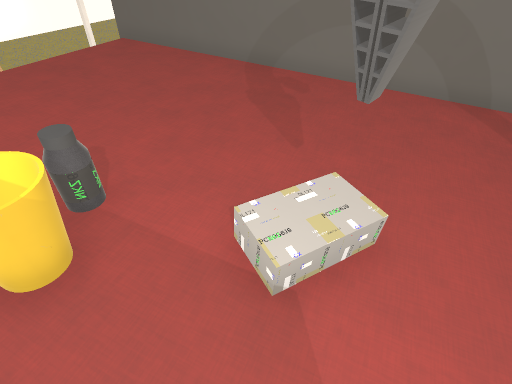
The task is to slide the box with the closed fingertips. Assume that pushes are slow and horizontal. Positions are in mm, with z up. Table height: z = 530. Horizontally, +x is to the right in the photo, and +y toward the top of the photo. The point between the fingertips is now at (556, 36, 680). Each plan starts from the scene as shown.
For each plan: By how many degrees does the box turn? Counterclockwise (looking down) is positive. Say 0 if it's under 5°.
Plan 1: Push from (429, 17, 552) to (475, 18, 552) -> 13
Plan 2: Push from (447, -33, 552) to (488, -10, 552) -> 0
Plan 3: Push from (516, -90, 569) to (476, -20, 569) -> -25
